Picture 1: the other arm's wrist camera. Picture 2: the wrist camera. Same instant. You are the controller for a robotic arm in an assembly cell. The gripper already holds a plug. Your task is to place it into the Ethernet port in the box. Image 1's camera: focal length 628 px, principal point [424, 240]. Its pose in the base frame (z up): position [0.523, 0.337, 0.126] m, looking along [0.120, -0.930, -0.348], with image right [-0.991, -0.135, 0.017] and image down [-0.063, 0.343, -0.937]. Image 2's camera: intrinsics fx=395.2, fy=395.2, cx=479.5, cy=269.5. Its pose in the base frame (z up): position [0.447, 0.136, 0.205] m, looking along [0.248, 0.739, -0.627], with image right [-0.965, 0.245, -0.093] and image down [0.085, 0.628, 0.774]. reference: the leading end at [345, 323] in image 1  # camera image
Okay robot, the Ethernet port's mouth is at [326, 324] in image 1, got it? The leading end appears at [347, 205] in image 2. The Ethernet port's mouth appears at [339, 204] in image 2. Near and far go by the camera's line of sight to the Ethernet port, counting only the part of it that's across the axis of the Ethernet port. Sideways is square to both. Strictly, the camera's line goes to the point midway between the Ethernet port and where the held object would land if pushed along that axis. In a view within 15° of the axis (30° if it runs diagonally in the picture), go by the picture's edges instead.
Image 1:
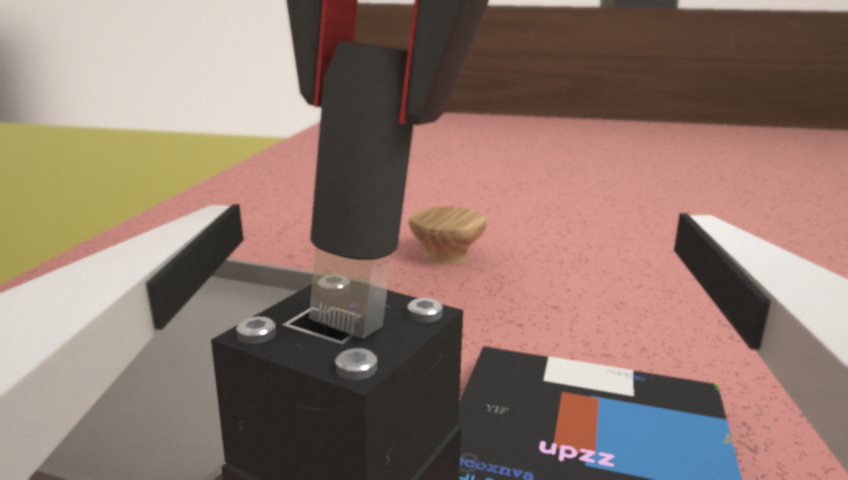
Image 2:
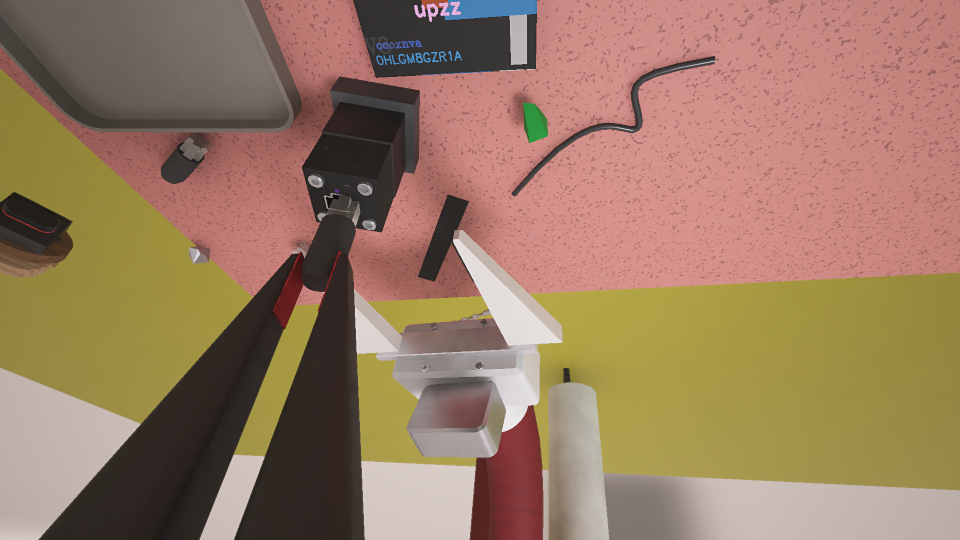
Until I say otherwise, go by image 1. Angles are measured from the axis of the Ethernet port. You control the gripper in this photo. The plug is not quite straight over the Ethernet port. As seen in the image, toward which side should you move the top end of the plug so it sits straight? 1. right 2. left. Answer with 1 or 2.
2
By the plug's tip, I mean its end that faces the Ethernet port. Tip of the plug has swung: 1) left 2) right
1
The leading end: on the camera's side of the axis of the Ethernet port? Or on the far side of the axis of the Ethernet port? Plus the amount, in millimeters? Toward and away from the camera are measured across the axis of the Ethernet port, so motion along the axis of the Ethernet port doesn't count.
camera's side, 1.6 mm
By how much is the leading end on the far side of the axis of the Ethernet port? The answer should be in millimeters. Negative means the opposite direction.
-1.6
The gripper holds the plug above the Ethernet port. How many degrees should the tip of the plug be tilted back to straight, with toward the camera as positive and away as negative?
-2°
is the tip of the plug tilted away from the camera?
no
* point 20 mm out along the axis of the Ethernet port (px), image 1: [322, 221]
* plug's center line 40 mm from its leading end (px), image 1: [369, 100]
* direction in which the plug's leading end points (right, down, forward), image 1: [-0.14, 0.94, 0.30]
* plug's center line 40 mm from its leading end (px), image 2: [323, 266]
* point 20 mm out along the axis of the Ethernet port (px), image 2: [325, 235]
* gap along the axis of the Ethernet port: 0.9 mm
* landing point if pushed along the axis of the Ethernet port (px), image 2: [347, 204]
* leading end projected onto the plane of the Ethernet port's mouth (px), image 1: [345, 327]
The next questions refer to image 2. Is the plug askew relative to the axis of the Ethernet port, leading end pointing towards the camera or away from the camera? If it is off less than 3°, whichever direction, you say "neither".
away
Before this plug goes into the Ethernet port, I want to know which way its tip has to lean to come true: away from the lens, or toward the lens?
Toward the lens
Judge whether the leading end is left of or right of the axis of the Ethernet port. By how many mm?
right, 3.1 mm
